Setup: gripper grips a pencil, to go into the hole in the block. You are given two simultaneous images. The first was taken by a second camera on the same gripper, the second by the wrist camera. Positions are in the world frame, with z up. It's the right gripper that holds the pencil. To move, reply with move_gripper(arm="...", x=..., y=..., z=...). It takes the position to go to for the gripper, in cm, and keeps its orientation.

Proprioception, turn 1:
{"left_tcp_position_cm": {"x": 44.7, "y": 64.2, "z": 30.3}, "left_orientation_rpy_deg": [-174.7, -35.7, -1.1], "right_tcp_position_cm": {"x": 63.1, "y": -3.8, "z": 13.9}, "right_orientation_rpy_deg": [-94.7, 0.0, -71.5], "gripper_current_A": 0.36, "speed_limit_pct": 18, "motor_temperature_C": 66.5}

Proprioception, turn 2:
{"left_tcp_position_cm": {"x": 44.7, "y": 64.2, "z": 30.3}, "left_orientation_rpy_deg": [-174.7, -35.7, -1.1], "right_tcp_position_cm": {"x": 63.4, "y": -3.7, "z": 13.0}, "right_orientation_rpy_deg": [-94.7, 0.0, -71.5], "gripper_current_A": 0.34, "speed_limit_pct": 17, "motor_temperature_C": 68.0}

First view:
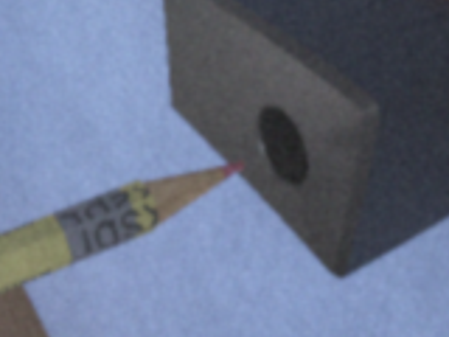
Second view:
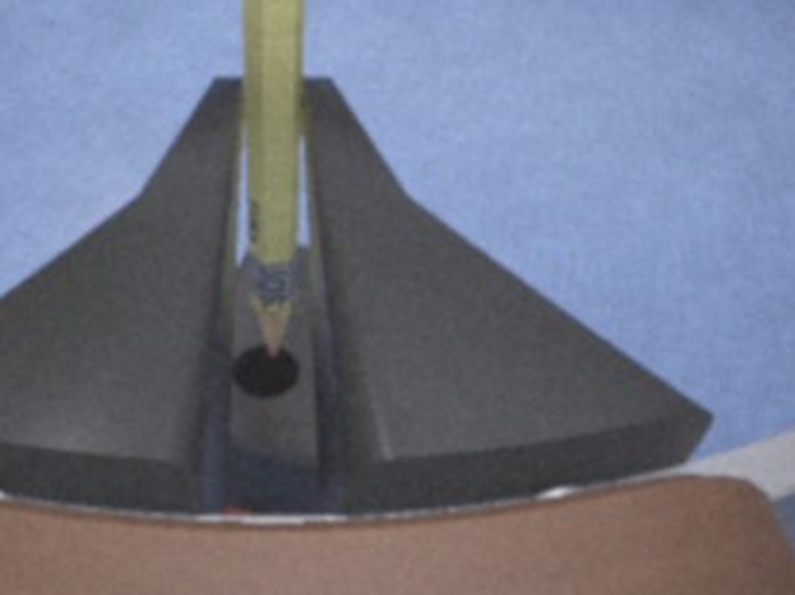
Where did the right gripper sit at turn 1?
{"x": 63.1, "y": -3.8, "z": 13.9}

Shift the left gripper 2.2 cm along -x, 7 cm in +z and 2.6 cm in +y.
move_gripper(arm="left", x=42.5, y=66.8, z=37.3)

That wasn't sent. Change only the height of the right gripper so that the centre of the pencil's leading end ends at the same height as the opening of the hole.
move_gripper(arm="right", x=63.4, y=-3.7, z=11.9)

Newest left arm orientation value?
[-174.7, -35.7, -1.1]
